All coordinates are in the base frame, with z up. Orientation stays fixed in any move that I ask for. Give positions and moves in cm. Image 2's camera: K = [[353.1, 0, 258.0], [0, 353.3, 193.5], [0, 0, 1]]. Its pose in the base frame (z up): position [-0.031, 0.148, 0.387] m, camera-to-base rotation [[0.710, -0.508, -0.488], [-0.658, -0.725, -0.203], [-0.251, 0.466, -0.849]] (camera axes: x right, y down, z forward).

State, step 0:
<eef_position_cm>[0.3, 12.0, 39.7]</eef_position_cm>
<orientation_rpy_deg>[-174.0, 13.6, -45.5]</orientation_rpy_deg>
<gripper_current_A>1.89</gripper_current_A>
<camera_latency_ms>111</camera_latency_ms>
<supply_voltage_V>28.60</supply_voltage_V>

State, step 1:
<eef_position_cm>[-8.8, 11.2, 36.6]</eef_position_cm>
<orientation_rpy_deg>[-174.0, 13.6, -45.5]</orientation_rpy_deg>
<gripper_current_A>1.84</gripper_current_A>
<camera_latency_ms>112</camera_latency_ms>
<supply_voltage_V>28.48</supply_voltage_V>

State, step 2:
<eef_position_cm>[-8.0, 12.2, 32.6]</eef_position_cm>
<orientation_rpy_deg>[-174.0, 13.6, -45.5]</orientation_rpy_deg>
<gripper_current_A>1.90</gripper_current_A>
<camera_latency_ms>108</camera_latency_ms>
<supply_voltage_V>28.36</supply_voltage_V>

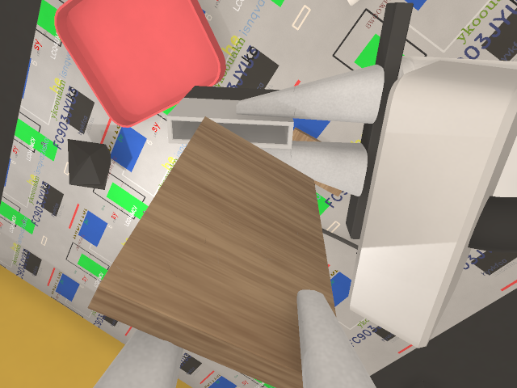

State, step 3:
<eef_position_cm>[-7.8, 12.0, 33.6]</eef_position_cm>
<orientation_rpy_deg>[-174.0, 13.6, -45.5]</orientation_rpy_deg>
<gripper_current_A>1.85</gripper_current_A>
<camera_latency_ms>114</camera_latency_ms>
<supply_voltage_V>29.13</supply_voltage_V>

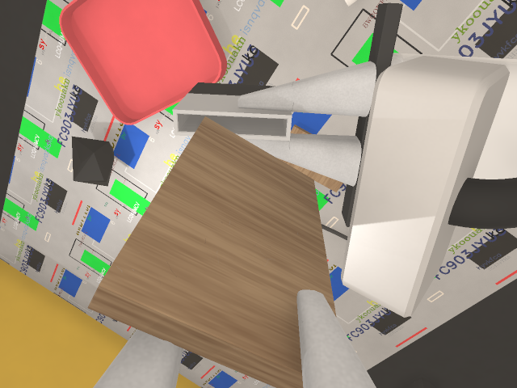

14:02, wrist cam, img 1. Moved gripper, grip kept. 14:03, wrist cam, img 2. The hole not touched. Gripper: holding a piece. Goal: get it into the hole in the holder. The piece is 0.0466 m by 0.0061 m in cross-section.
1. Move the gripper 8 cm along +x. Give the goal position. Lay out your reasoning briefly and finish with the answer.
Now at [-7.8, 12.0, 33.6]
Move by [8.0, 0.0, 0.0]
x: -7.8 + 8.0 = 0.2
y: 12.0 + 0.0 = 12.0
z: 33.6 + 0.0 = 33.6
Answer: [0.2, 12.0, 33.6]
